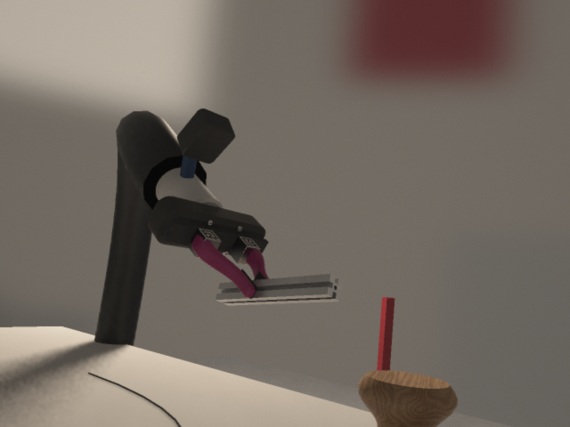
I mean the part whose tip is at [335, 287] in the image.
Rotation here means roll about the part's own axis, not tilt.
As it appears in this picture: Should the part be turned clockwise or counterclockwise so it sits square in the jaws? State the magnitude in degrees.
15 degrees counterclockwise

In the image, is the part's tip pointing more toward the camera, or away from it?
Toward

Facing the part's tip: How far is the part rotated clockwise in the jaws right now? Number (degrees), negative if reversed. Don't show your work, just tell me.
15

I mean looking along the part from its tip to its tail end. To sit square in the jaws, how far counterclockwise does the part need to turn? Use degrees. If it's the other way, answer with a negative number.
15

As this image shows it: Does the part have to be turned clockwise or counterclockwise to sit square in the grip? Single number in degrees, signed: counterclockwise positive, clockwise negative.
15
